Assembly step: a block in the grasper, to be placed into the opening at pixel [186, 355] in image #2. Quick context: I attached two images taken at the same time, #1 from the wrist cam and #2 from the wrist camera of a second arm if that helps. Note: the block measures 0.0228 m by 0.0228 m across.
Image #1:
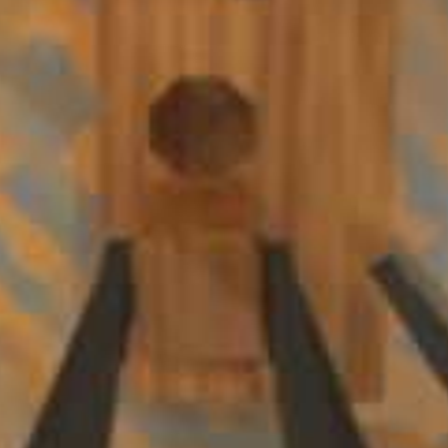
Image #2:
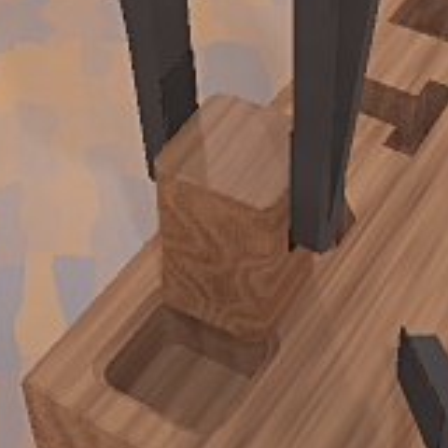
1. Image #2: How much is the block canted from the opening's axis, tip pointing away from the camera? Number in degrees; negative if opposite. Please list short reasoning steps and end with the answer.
If it were straight, the block would be seen about 40° from end-on
It's seen about 40° from end-on
Its back end leans 40 - 40 = 0°
Final answer: 0

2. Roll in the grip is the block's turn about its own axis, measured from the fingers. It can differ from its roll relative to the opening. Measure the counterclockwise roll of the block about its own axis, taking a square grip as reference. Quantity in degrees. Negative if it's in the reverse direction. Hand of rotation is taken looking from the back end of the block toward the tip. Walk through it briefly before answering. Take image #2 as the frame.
Across its tip, its midline runs from x=186, y=261 to x=291, y=305
Square in the fingers, that would run from x=188, y=259 to x=290, y=306
So it's rolled about 2° counterclockwise
Final answer: 2

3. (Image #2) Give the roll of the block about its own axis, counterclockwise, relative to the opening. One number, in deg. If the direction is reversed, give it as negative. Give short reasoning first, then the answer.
Across its tip, its midline runs from x=186, y=261 to x=291, y=305
Matched to the opening, that would run from x=188, y=259 to x=290, y=306
So it's rolled about 2° counterclockwise
Final answer: 2

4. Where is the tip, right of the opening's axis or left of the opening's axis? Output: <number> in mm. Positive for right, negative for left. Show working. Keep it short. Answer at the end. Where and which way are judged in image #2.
Tip at x=238, y=282, opening at x=186, y=355
Gap along the axis ≈ 0.2 mm
Pushed straight in, it lands at x=238, y=283
Its miss has a component of 51.5 px right
Scale that way ≈ 5.4 px/mm
Offset = 51.5 / 5.4 = 9.5 mm
Final answer: 9.5

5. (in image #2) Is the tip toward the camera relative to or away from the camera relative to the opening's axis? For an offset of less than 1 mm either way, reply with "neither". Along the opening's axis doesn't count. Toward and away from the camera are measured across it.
Away
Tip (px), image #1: x=198, y=229
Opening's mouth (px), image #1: x=201, y=314
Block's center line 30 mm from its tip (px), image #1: x=197, y=288
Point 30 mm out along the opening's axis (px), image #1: x=202, y=388
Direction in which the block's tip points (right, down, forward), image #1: [0.03, -0.15, 0.99]
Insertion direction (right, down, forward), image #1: [0.02, -0.15, 0.99]
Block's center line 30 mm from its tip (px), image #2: x=240, y=168
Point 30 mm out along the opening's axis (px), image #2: x=183, y=243
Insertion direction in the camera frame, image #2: [0.05, 0.76, 0.65]
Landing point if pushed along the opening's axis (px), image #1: x=198, y=229
